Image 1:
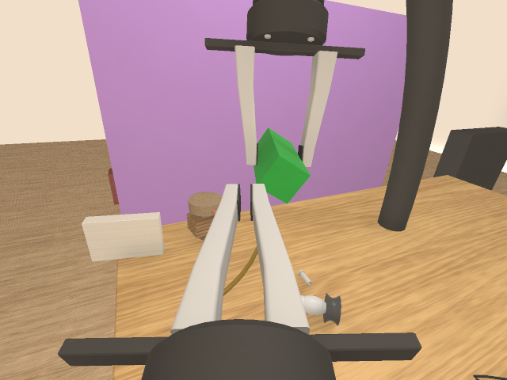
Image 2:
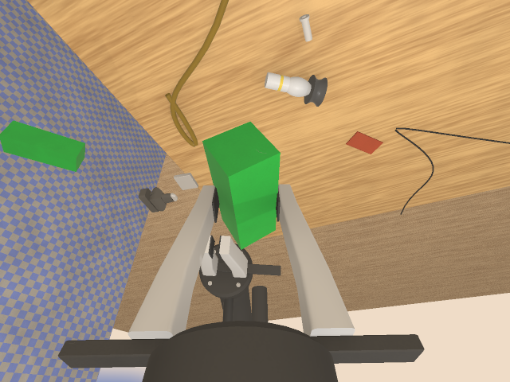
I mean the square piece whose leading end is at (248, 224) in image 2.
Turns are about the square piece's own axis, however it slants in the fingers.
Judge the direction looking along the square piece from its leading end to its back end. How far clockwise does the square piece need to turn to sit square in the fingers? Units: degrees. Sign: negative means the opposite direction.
-30.7
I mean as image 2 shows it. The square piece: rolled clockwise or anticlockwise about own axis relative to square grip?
Anticlockwise
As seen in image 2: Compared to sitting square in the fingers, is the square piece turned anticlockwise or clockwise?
Anticlockwise
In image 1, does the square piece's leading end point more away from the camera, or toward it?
Toward
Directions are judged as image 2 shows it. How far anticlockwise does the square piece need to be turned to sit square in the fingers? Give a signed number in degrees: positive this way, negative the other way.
-30.7
